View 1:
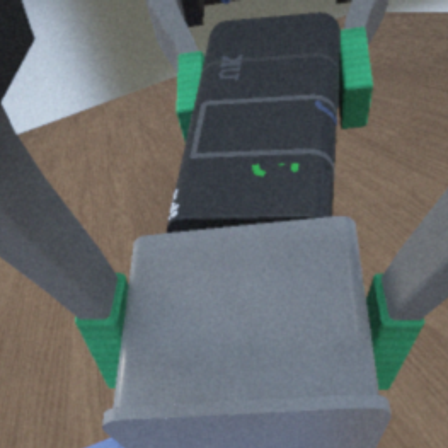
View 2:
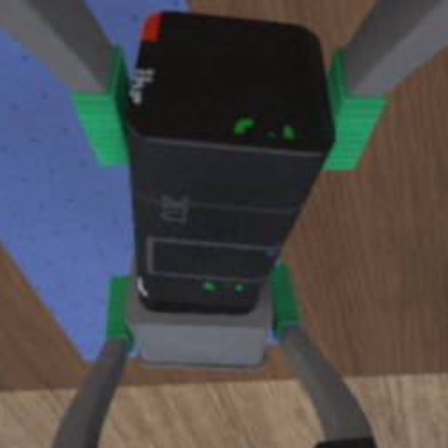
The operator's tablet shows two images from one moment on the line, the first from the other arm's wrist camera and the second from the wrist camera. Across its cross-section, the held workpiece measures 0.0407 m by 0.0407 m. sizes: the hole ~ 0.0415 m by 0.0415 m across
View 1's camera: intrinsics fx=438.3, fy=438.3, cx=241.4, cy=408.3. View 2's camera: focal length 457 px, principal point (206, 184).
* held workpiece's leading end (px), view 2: (201, 247)
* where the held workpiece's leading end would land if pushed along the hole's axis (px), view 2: (201, 258)
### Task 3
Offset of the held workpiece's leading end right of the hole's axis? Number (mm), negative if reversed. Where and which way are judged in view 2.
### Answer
0.3
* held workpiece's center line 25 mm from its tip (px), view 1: (261, 204)
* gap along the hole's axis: 8.0 mm
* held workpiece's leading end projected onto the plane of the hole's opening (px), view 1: (253, 298)
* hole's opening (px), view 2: (201, 258)
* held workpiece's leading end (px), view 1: (252, 274)
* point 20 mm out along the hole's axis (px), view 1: (251, 240)
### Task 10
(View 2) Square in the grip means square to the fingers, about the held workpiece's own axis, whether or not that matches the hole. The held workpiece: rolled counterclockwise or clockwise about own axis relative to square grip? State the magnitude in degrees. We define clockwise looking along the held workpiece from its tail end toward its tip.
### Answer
0°
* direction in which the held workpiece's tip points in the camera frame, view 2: [-0.09, 0.58, 0.81]
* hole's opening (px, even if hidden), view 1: (251, 298)
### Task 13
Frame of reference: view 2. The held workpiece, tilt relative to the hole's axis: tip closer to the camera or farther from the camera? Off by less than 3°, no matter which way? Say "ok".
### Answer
ok
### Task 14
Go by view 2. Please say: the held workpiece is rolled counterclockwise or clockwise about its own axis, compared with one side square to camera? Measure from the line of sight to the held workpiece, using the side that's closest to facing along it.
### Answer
counterclockwise
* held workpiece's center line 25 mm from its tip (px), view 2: (208, 207)
